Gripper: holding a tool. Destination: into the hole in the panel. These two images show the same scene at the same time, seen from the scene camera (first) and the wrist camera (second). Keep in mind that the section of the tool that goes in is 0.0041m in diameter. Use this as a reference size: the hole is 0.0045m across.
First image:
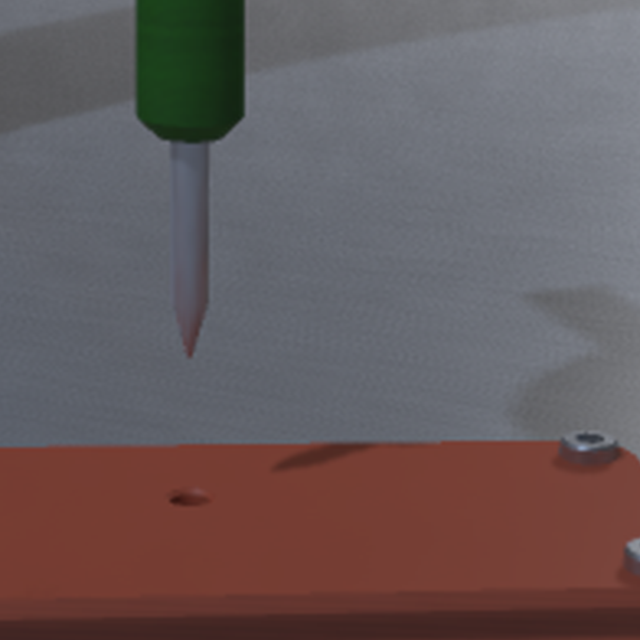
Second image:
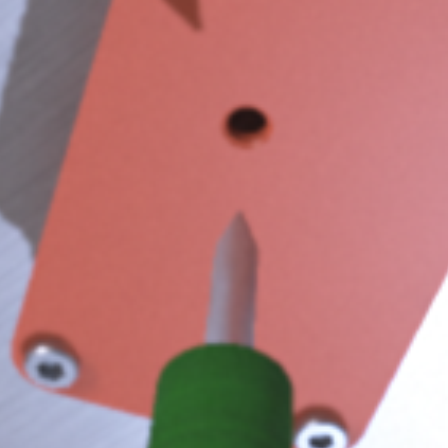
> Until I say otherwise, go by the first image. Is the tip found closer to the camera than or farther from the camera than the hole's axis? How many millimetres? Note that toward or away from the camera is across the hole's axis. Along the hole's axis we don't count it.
0 mm
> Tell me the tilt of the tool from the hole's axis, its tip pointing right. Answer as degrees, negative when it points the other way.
0
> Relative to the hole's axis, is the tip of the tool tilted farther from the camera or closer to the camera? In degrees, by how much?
0 degrees
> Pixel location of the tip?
(189, 356)
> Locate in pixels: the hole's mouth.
(190, 497)
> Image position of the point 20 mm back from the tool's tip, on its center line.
(189, 167)
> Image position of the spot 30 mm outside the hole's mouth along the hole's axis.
(189, 222)
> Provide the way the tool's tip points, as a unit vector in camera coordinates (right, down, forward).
[-0.03, 0.91, 0.42]
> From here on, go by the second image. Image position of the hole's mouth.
(246, 127)
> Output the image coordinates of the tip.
(239, 213)
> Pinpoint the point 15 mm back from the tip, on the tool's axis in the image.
(231, 313)
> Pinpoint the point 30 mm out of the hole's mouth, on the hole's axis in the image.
(232, 308)
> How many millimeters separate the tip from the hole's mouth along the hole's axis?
16 mm
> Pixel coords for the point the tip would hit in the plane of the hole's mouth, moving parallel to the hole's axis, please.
(246, 127)
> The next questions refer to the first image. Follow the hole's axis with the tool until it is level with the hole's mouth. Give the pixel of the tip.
(189, 497)
